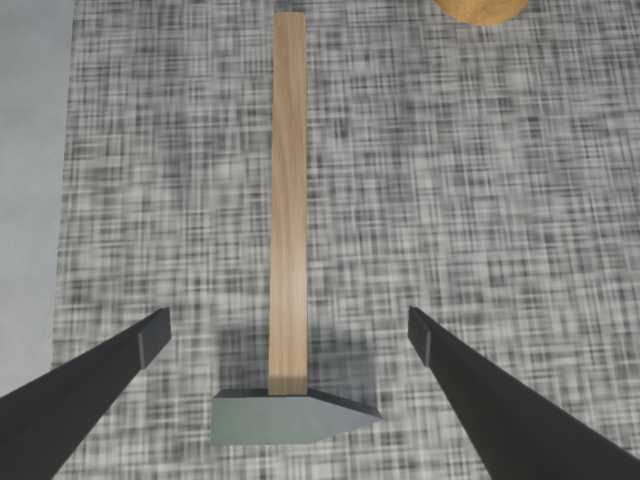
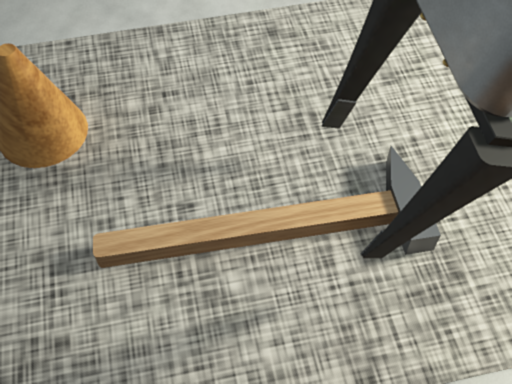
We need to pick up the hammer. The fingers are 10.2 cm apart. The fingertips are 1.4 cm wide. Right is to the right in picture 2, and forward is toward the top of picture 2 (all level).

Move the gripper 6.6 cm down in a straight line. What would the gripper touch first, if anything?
The table
